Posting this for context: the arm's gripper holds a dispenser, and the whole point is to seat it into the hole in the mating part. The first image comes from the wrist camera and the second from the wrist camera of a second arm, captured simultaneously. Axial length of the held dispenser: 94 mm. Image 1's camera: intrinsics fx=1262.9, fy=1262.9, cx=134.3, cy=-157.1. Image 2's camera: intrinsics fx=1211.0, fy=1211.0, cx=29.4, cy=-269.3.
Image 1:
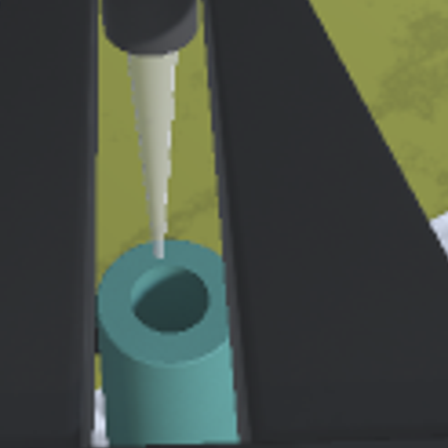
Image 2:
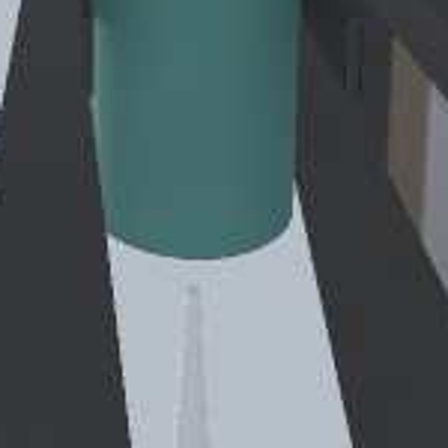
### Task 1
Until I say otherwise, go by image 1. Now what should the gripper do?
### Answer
It's lined up and straight, so push it straight in.
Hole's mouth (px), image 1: (169, 298)
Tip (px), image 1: (158, 255)
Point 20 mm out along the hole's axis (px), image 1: (167, 226)
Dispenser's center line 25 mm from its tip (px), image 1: (155, 158)
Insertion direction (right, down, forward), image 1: [0.03, 0.83, 0.56]
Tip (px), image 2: (193, 288)
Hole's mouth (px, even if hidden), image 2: (186, 201)
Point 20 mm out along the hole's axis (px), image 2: (183, 342)
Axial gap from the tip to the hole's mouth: 11.2 mm
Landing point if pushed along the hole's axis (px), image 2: (195, 208)
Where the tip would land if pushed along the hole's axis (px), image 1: (160, 295)
